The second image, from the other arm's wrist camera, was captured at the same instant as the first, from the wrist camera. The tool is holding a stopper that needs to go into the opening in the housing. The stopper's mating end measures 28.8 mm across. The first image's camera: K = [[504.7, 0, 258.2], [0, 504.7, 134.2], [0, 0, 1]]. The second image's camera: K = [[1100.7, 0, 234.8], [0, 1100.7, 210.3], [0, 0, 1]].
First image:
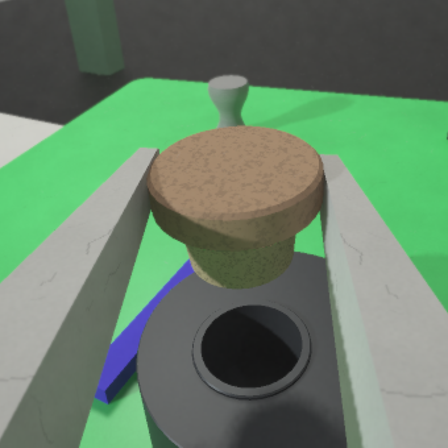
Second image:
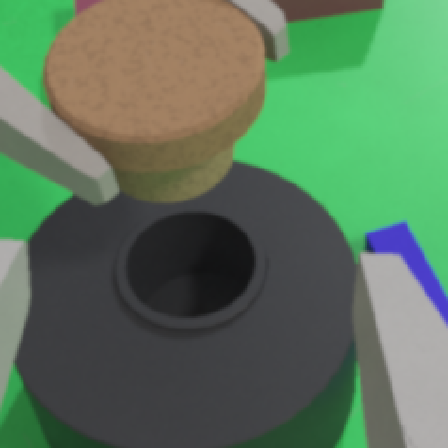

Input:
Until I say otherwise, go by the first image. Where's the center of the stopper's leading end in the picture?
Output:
(241, 251)
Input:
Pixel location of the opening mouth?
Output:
(251, 342)
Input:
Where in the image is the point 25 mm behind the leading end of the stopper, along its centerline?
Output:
(235, 166)
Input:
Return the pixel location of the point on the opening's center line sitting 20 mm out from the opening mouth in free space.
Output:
(247, 290)
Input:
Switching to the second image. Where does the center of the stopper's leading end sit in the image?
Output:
(169, 151)
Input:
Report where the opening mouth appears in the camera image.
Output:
(190, 262)
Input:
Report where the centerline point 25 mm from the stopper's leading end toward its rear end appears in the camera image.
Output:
(153, 59)
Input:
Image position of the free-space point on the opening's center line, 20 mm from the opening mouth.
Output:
(182, 207)
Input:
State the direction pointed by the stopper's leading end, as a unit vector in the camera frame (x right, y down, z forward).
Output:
[0.07, 0.62, 0.78]
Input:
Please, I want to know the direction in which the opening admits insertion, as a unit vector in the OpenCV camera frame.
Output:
[0.06, 0.62, 0.78]
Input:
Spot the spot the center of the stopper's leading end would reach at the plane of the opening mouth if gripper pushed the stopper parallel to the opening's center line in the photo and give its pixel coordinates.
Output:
(185, 255)
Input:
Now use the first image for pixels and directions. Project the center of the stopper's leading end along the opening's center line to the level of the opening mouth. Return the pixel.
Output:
(249, 349)
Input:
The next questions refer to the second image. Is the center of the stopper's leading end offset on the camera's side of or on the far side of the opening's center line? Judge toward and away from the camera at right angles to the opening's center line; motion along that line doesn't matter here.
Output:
Far side
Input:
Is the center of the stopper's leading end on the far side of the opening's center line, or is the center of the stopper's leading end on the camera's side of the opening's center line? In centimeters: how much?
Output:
Far side, 0.22 cm
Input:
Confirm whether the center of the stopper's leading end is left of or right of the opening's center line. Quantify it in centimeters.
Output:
Left, 0.09 cm
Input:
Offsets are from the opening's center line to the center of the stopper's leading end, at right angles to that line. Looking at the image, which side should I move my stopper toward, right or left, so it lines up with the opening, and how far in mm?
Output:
Right, 0.9 mm
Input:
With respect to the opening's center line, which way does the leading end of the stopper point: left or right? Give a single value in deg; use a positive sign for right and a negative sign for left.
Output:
0
